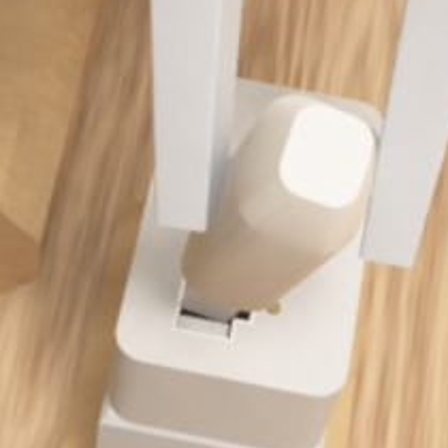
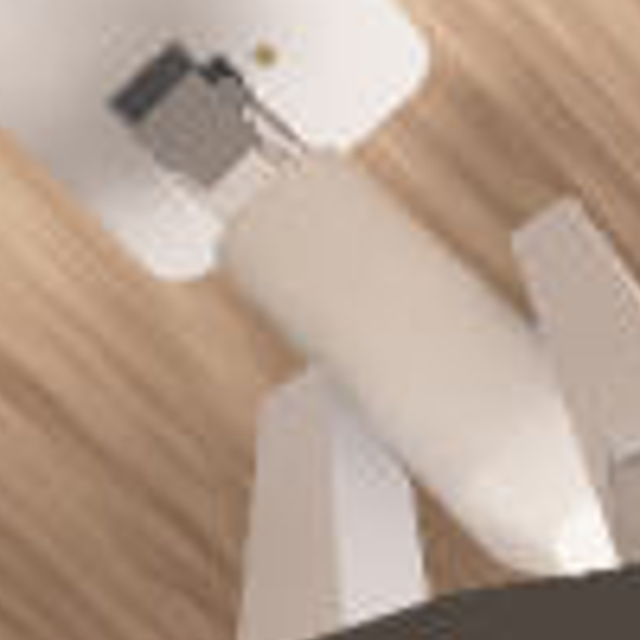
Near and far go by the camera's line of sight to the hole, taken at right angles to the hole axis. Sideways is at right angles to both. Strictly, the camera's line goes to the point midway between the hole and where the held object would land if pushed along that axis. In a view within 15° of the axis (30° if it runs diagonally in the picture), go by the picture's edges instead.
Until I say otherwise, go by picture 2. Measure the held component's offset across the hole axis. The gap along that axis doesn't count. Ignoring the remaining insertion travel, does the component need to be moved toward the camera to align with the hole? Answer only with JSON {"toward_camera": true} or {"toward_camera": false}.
{"toward_camera": false}

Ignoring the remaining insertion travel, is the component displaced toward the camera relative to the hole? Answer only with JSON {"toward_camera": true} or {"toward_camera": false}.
{"toward_camera": true}

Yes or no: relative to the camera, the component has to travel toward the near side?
No

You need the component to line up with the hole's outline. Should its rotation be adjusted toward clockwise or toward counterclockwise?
It should be adjusted toward counterclockwise.

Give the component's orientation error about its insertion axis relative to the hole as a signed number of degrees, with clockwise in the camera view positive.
5°

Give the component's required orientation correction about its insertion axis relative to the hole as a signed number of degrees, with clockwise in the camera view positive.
-5°

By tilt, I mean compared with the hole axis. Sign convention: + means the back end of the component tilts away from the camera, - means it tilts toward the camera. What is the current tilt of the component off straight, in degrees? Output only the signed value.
+19

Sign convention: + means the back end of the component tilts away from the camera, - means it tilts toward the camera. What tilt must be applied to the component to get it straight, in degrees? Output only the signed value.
-19

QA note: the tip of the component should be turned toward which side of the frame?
Right
